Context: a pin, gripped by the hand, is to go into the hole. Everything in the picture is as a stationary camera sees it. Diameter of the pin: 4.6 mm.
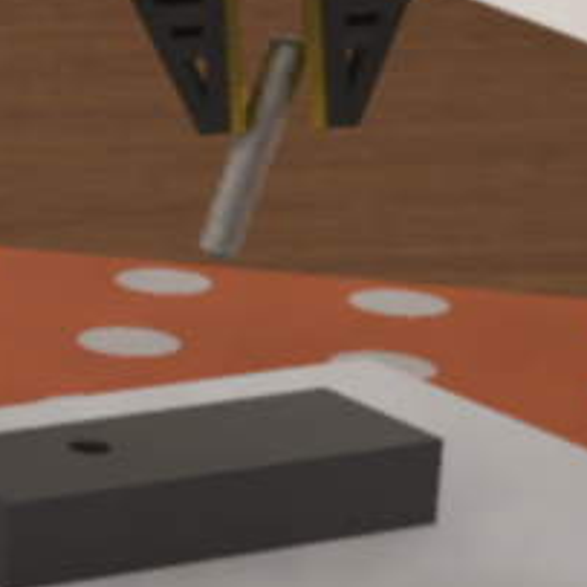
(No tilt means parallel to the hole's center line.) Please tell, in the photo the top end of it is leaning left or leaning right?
right

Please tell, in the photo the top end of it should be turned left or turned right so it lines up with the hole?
left

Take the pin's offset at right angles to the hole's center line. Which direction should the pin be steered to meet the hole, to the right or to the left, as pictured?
It should be steered to the left.

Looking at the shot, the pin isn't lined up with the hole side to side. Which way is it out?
Right
